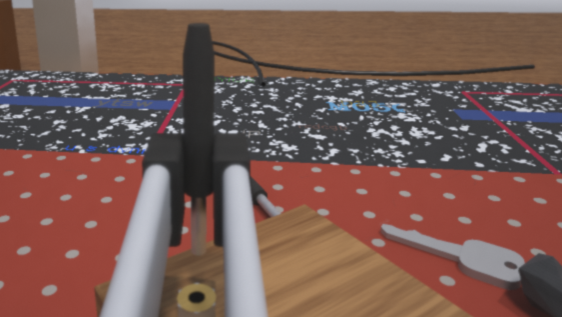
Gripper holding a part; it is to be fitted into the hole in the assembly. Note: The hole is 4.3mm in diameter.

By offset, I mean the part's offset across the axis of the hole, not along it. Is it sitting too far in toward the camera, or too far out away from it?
Too far out away from it
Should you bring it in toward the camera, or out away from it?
In toward the camera
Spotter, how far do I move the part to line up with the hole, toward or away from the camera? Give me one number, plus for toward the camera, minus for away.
+8 mm
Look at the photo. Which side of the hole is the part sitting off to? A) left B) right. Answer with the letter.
B
